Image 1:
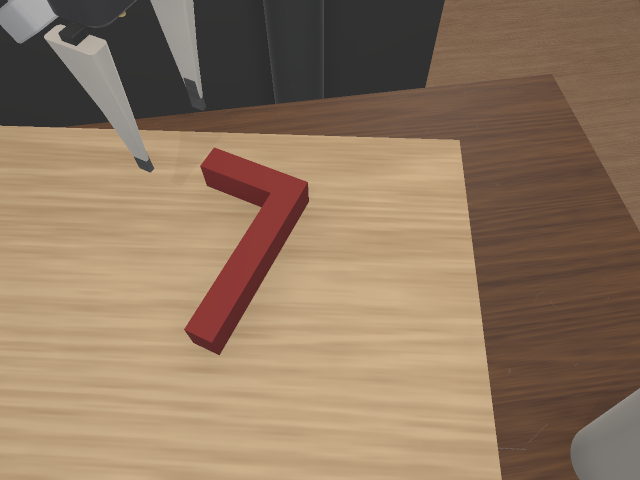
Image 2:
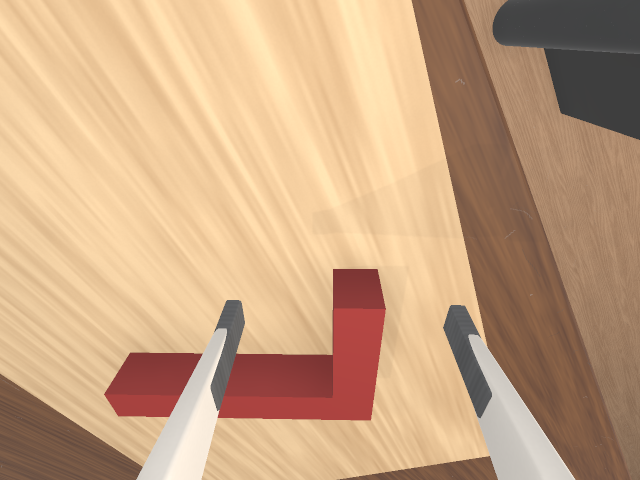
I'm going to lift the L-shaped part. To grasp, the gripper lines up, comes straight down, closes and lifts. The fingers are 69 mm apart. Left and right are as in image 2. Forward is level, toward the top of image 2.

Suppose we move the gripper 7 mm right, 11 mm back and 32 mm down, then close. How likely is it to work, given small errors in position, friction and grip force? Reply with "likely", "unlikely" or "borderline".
unlikely

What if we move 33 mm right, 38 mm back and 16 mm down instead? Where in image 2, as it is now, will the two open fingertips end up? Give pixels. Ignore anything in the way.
(336, 348) and (492, 352)

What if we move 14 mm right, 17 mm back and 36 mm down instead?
(296, 283) and (445, 286)

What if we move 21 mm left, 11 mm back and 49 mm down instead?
(227, 255) and (367, 258)

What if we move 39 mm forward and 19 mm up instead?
(202, 249) and (509, 256)
